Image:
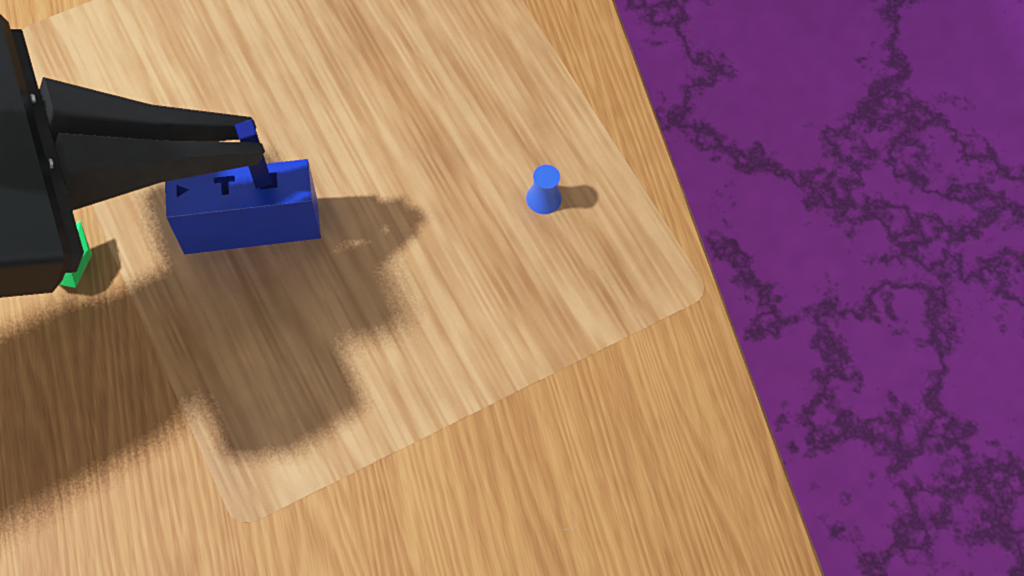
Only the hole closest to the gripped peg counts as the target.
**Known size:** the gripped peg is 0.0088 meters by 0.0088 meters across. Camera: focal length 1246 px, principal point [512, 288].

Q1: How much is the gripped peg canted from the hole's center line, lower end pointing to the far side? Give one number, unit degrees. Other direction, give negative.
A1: 0.8

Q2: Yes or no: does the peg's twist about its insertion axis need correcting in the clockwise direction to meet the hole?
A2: Yes

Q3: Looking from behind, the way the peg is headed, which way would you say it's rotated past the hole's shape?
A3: Counterclockwise.
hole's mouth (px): [268, 180]
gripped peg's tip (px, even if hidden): [261, 179]
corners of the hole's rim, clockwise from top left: [258, 174], [276, 172], [277, 187], [259, 189]
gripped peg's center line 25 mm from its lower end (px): [254, 155]
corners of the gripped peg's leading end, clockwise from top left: [252, 175], [267, 170], [271, 183], [256, 188]
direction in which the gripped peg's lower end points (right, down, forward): [-0.03, 0.39, 0.92]
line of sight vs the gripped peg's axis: 29.1°
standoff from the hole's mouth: 3 mm
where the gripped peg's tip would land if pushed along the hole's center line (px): [262, 182]
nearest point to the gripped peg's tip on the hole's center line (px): [267, 177]
